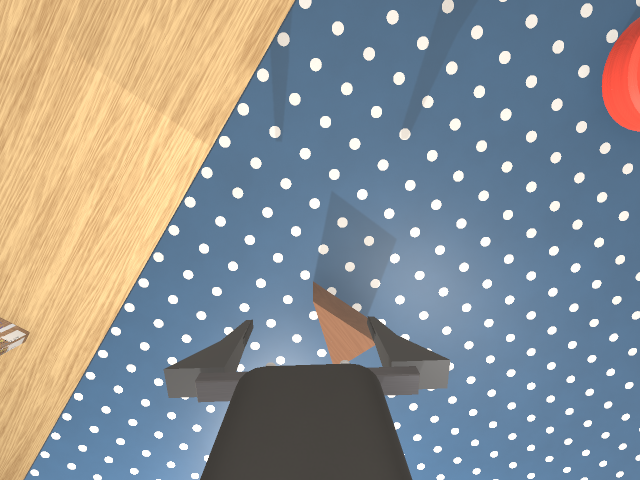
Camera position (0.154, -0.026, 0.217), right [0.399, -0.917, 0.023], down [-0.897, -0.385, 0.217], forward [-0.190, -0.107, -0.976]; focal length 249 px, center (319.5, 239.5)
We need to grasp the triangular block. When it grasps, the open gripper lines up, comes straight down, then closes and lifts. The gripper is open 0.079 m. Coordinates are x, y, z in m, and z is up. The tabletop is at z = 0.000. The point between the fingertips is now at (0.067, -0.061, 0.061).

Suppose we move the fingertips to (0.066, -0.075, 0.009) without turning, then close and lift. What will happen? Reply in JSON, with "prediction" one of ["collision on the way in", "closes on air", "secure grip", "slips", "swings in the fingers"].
{"prediction": "secure grip"}
